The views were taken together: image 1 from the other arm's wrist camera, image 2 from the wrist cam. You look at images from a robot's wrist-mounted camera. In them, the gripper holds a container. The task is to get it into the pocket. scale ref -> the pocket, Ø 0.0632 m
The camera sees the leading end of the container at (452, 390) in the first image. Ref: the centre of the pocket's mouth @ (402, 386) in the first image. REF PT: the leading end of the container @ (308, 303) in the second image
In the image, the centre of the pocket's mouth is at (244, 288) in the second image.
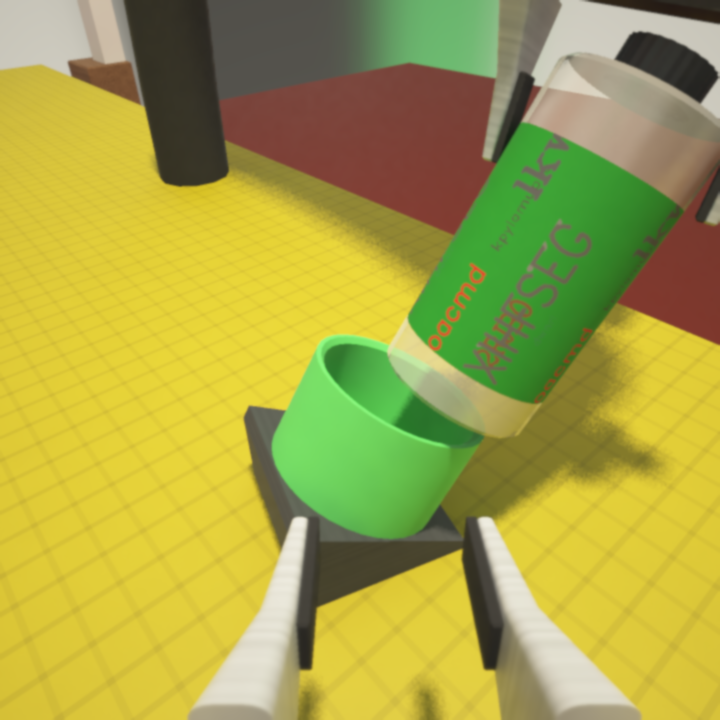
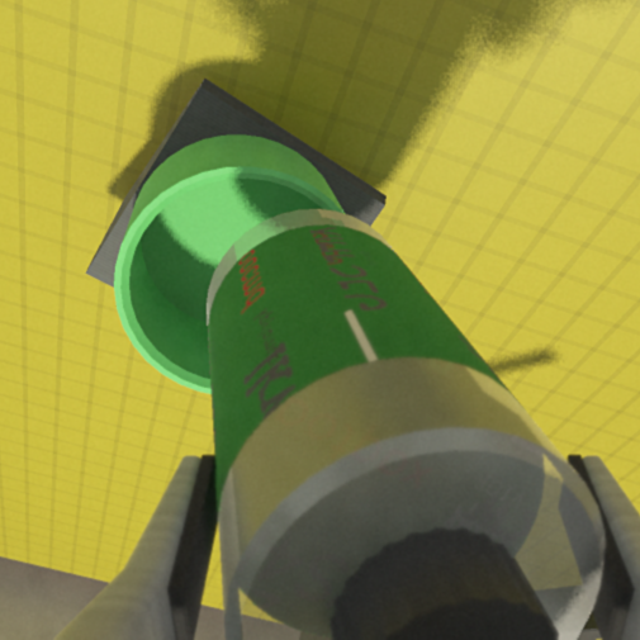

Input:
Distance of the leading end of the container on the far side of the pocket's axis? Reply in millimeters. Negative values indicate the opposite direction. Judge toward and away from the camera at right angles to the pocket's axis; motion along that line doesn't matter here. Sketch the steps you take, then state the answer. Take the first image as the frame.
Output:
The first image: leading end at (452, 390), pocket at (402, 386)
The second image: leading end at (308, 303), pocket at (244, 288)
Let g be the gap along the axis, d the offset away from the first image's camera, and s the offset to the right in the first image
s ≈ 16.4 mm
In the first image it looks 7.4 mm out along the axis: 0.92 g + 0.38 d - 0.02 s = 7.4
In the second image it looks 6.2 mm out along the axis: 0.4 g - 0.91 d - 0.12 s = 6.2
Solving: g = 10.2 mm, d = -4.5 mm
Answer: -4.5

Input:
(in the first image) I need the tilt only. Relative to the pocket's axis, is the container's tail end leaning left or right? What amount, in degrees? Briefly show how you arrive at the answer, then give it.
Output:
Leading end at (452, 390)
50 mm back along its center line: (531, 270)
If it were straight, that would be at (527, 268)
The difference has a component of 4.8 px right
At about 3.1 px/mm, that's 4.8 / 3.1 = 1.5 mm
Its tail end leans asin(1.5 / 50) = 2° that way, so its leading end points left
Answer: 2° right

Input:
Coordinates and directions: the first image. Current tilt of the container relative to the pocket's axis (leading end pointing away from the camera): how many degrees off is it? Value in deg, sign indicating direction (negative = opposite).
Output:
-1
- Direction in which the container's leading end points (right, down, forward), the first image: [-0.46, 0.81, 0.37]
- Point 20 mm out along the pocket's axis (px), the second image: (247, 319)
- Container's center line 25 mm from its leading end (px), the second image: (324, 343)
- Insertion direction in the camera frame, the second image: [-0.18, -0.35, 0.92]
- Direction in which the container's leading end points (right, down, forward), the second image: [-0.21, -0.33, 0.92]
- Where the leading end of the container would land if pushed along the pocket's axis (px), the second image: (303, 289)
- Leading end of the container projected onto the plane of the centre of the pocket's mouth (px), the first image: (438, 412)
